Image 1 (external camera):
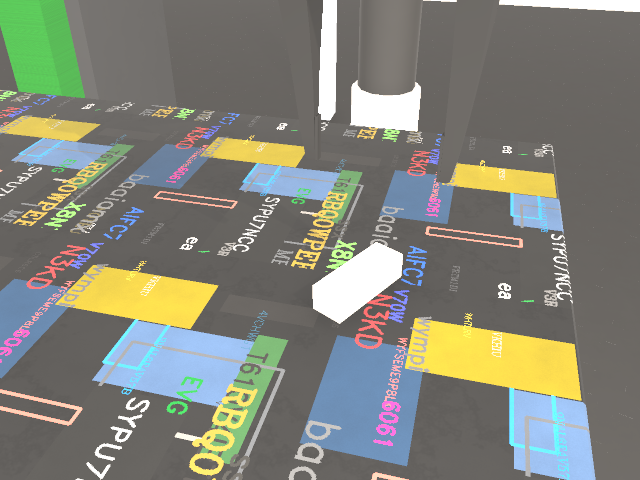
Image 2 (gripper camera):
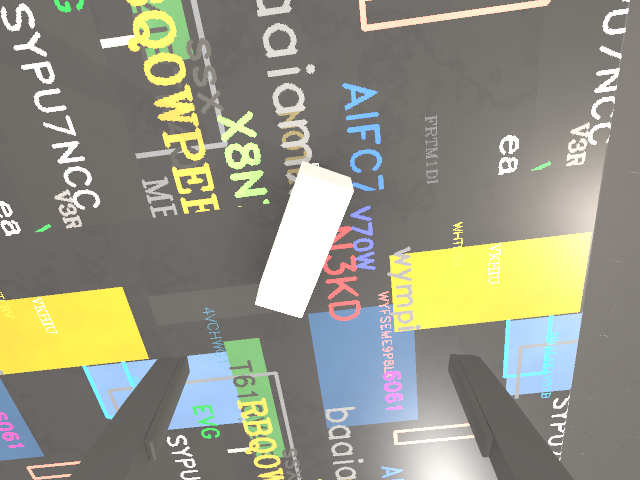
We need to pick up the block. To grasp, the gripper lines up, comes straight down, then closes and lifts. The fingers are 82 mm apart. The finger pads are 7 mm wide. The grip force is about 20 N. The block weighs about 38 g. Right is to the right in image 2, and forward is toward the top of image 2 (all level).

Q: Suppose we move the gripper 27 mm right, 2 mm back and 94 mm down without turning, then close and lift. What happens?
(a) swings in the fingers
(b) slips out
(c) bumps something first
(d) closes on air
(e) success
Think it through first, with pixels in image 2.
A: Open fingertips: (290, 243) and (448, 242)
Their height above the table: 11 mm
Way in: a finger hits the block at (286, 257).
Answer: c
